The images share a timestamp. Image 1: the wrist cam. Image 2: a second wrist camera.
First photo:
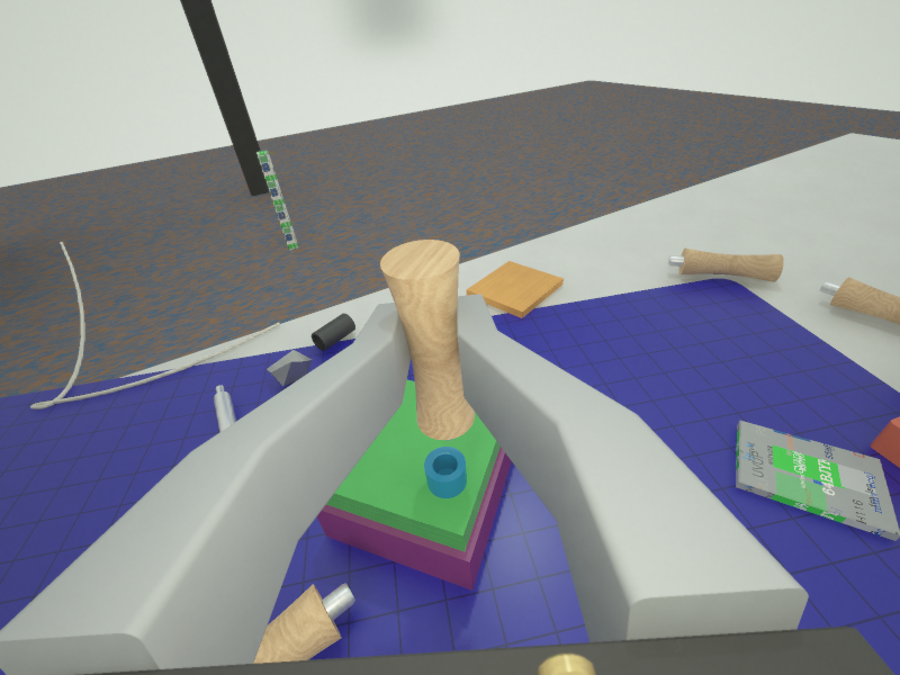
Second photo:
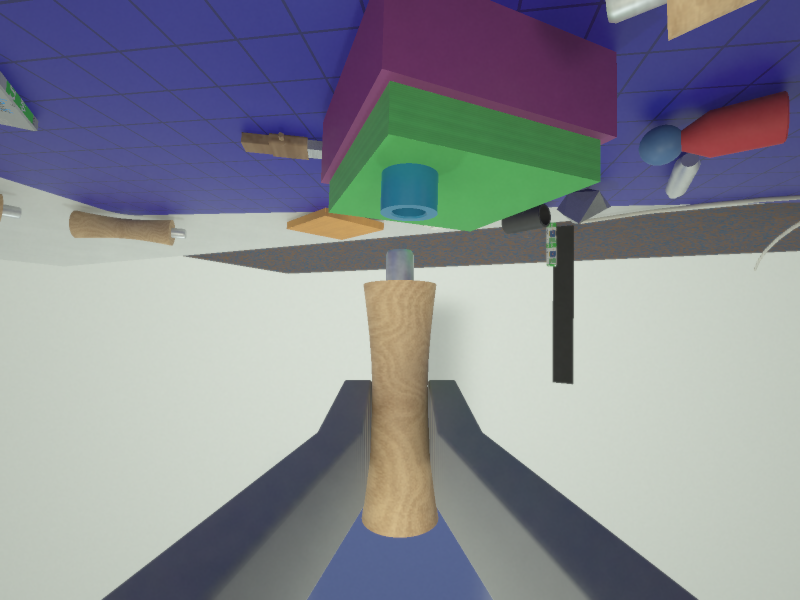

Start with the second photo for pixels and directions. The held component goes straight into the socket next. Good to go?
No. Move the held component 2.4 mm right and 7.2 mm to the near side. Then slide it straight in.
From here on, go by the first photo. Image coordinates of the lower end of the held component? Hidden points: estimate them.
(448, 432)
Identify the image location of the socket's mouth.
(444, 463)
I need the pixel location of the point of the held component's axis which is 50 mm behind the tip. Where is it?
(432, 337)
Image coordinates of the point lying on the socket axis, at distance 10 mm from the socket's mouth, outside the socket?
(442, 448)
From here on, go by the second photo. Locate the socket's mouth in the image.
(408, 213)
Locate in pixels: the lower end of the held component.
(399, 251)
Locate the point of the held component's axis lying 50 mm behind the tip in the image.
(399, 415)
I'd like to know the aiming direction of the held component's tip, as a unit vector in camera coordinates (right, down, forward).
[0.00, -1.00, 0.08]
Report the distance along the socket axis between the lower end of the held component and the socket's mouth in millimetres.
9.9 mm
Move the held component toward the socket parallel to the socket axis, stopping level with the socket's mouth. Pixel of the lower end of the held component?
(400, 219)
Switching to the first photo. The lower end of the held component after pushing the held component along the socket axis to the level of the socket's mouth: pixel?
(450, 448)
